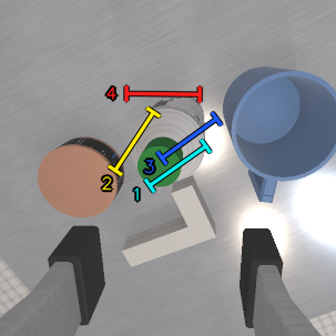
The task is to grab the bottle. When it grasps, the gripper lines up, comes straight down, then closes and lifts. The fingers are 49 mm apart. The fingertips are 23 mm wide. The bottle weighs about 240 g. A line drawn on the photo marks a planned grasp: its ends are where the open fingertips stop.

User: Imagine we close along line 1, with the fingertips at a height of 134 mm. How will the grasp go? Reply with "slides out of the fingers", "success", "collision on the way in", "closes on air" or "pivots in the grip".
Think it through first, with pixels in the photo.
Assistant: Open fingertips: (149, 185) and (205, 146)
Way in: clear.
The fingers overlap it by 13 mm from their tips.
Width at the pads: 27 mm
Once gripped, the pads press on it head-on.
Weight: about 240 g
Center of mass: (172, 133), 7 mm horizontally from the middle of where it's gripped
The pads can hold that.
Answer: success
